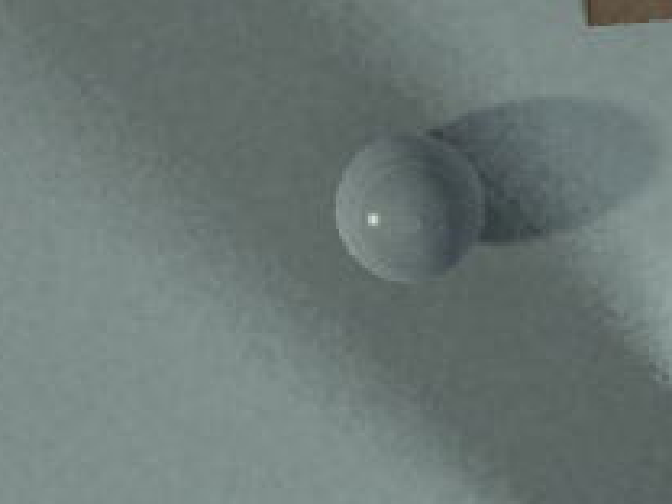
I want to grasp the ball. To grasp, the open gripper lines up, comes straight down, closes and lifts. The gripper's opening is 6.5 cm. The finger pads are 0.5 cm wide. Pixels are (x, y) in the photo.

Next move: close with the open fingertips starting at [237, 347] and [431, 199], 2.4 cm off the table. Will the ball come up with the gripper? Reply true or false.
false
